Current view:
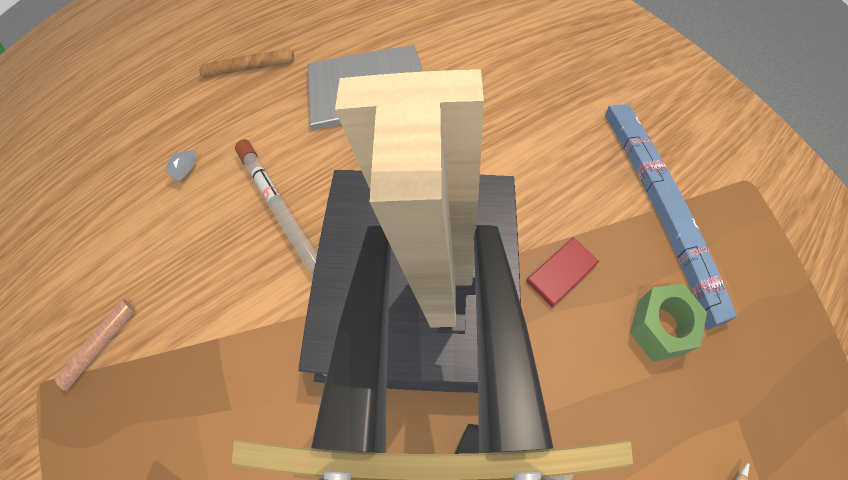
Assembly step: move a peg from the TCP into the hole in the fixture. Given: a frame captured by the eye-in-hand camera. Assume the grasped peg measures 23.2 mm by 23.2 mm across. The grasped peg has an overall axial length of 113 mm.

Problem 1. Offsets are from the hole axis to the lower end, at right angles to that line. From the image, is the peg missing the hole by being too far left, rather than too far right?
Yes

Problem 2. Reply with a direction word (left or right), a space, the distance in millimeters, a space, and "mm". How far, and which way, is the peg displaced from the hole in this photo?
left 3.8 mm

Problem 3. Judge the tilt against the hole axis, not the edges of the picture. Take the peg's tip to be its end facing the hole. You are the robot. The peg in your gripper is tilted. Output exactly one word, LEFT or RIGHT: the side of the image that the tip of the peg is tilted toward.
RIGHT

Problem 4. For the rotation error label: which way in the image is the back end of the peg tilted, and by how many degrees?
Left, 3°

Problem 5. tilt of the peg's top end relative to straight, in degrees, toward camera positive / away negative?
+9°

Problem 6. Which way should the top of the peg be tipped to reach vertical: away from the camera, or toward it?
away

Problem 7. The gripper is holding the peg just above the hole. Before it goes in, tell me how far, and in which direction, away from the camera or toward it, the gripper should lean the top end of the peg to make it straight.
9 degrees, away from the camera

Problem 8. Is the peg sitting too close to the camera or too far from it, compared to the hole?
Too far

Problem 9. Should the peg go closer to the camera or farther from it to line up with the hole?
Closer

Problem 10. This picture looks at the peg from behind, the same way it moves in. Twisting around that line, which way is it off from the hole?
Counterclockwise.

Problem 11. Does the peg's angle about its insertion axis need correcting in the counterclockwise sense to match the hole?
No.

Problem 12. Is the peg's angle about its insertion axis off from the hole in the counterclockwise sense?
Yes.
